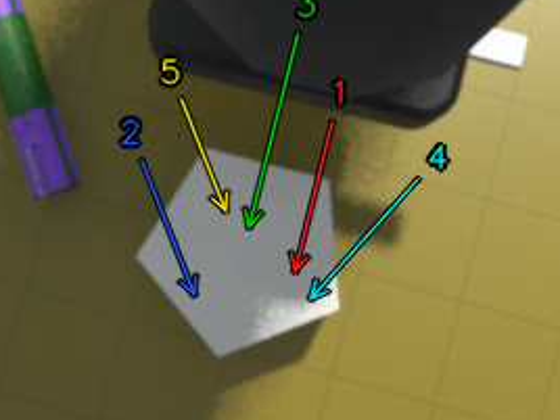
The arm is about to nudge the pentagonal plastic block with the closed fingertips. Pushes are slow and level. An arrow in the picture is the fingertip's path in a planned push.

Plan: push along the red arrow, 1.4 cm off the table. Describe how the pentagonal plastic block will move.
It slides, and turns clockwise by about 30° (seen from above).
